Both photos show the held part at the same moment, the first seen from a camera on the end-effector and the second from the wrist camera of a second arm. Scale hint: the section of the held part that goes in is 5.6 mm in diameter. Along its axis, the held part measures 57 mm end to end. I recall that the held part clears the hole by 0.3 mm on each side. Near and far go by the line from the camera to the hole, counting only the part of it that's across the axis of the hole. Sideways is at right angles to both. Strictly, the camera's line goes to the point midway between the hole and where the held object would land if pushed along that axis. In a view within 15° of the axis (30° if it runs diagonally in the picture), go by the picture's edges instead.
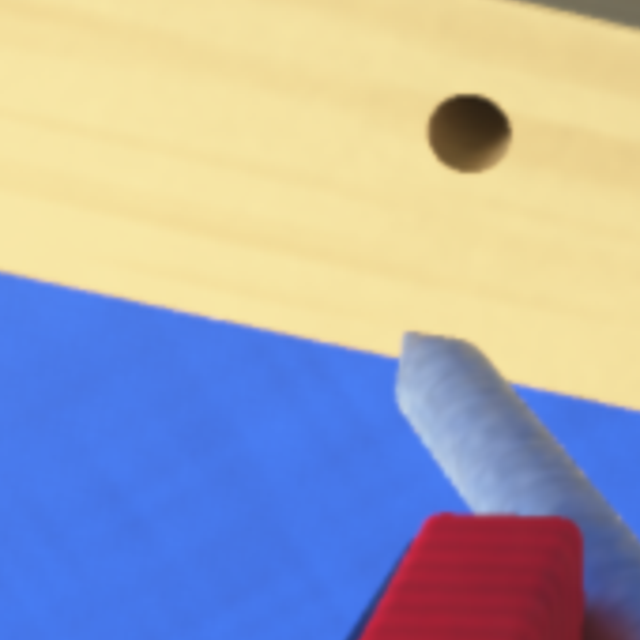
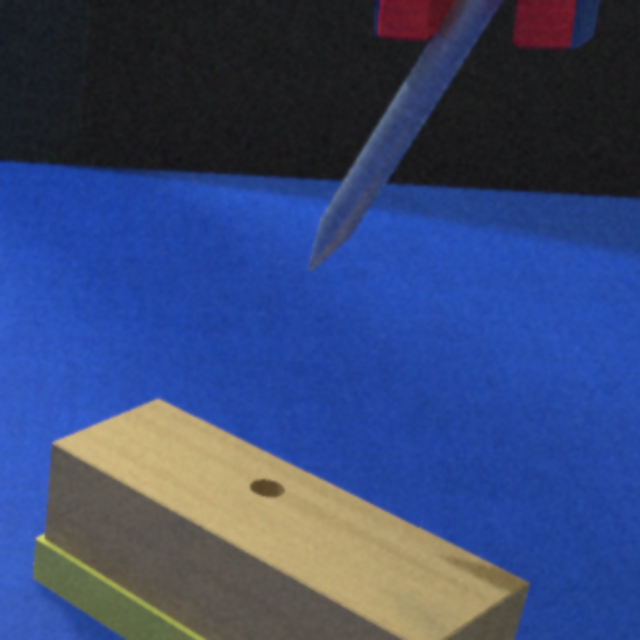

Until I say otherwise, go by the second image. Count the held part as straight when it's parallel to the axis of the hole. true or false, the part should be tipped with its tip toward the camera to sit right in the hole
true
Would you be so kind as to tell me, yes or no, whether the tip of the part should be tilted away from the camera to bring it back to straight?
No
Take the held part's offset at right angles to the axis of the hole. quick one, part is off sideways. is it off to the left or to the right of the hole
to the right
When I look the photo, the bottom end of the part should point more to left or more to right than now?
right
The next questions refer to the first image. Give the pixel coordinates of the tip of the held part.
(408, 337)
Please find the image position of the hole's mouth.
(469, 133)
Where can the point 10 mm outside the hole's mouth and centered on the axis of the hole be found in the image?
(453, 174)
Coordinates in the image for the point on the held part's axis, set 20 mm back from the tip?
(501, 457)
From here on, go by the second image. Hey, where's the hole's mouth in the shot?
(267, 488)
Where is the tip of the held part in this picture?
(309, 269)
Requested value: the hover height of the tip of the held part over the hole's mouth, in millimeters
41.9
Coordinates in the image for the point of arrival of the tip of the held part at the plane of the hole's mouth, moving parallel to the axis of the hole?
(272, 490)
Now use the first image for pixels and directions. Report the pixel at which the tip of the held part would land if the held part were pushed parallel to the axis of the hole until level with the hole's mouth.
(483, 133)
